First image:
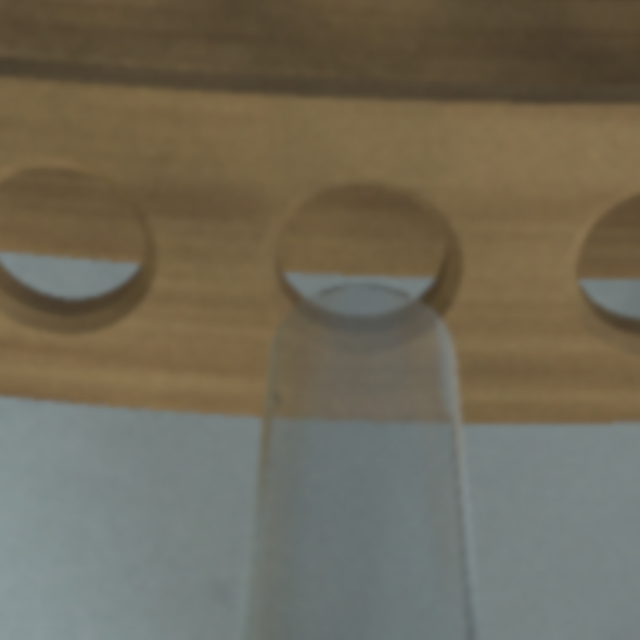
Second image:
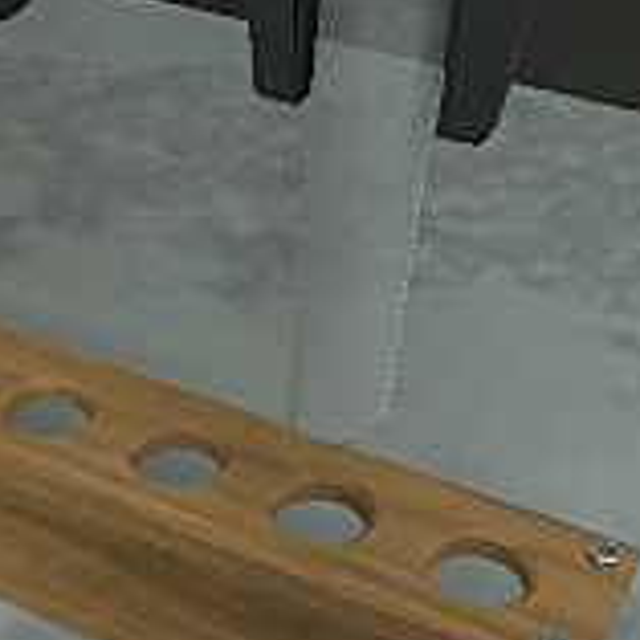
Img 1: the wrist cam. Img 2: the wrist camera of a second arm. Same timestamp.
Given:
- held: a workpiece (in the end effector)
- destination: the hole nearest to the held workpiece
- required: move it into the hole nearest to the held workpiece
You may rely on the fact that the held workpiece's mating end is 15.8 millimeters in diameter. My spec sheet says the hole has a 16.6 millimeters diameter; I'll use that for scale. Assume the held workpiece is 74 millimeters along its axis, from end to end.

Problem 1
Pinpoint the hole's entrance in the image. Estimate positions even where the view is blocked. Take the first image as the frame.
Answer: [360, 267]
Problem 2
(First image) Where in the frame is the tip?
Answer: [361, 357]
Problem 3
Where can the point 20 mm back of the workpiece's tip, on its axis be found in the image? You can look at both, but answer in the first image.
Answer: [360, 482]
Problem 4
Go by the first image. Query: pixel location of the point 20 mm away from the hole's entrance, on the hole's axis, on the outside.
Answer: [359, 370]
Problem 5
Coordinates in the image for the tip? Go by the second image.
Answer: [334, 418]
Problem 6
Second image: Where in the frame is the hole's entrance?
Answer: [322, 507]
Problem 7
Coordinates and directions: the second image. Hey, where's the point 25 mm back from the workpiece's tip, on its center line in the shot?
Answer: [352, 273]
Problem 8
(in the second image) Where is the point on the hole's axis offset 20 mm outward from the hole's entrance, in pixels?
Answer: [333, 409]
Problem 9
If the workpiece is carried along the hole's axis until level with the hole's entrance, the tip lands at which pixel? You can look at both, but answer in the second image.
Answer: [323, 506]
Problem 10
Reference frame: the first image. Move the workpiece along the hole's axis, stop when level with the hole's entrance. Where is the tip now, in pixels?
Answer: [362, 265]
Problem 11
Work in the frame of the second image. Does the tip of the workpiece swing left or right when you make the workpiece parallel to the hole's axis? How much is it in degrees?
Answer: 0°
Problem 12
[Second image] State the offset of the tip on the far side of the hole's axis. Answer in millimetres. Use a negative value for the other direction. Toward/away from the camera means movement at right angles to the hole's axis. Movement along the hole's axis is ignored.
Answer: 0.2
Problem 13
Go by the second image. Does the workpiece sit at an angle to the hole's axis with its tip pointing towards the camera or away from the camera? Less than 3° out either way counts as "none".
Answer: none
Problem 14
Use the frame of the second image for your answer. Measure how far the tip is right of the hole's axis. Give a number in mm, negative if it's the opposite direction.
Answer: 0.3
